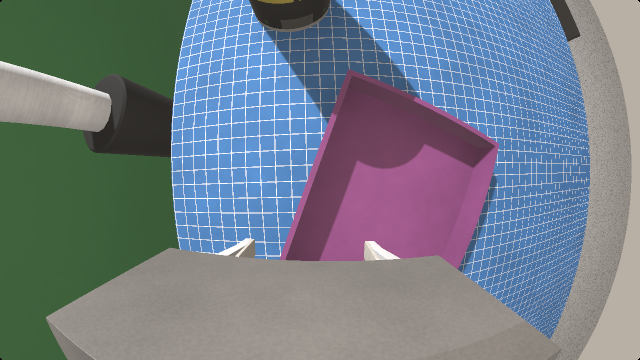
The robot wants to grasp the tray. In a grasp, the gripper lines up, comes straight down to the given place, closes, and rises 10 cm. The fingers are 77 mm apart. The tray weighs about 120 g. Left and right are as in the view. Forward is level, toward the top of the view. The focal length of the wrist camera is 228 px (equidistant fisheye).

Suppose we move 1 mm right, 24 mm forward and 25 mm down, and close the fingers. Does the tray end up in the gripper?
Yes.

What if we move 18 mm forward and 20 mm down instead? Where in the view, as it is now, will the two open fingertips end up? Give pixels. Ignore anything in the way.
[260, 217] and [360, 219]

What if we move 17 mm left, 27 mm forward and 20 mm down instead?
[239, 205] and [338, 207]

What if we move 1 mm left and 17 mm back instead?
[256, 269] and [362, 271]
